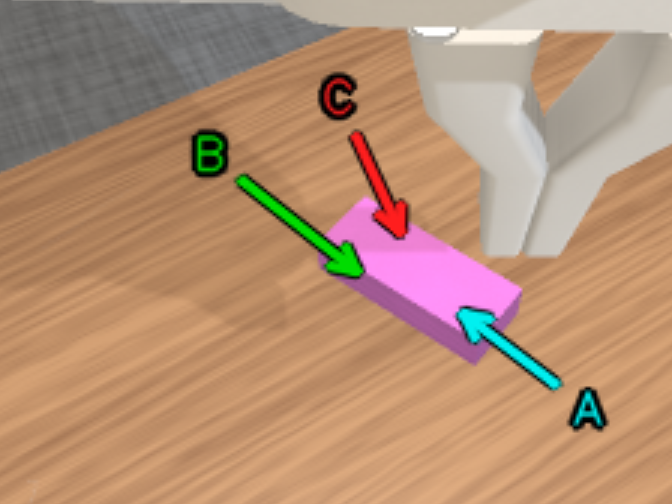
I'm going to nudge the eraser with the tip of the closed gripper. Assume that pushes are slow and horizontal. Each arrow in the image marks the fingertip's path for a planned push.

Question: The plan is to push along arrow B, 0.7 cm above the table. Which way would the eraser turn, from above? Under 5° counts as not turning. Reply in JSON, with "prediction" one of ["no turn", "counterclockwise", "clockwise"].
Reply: {"prediction": "counterclockwise"}
